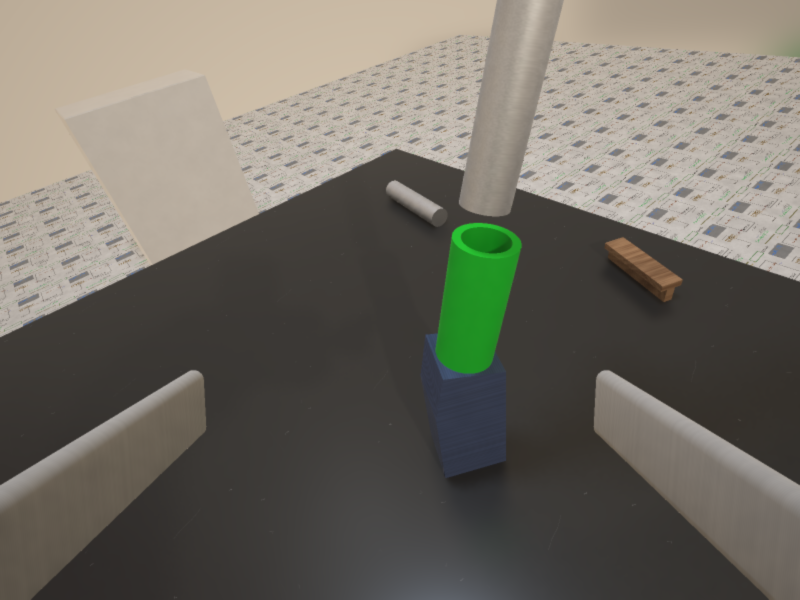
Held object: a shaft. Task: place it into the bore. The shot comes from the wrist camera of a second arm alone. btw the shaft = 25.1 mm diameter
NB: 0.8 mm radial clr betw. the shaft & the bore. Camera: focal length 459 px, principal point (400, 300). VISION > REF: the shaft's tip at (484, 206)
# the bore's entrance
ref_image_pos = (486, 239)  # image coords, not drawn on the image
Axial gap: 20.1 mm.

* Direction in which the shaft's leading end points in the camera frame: [-0.11, 0.84, 0.53]
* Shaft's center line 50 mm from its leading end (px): (509, 94)
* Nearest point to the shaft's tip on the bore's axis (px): (493, 203)
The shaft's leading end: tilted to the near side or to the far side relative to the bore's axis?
Near side
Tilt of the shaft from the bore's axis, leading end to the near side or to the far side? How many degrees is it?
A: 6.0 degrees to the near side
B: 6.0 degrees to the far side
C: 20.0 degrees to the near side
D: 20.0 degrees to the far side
A
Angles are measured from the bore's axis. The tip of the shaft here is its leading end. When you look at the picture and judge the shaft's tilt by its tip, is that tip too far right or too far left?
The tip is too far left.
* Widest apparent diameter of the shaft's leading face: 52 px
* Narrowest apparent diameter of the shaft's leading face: 17 px
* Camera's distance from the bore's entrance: 24.3 cm
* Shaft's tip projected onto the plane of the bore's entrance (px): (477, 242)
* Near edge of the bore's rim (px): (484, 252)
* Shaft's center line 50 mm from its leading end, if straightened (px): (504, 96)
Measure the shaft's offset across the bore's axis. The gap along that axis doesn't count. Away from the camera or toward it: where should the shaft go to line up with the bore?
Away from it
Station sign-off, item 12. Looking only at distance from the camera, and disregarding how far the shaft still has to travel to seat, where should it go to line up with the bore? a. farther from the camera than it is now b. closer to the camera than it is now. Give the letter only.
a
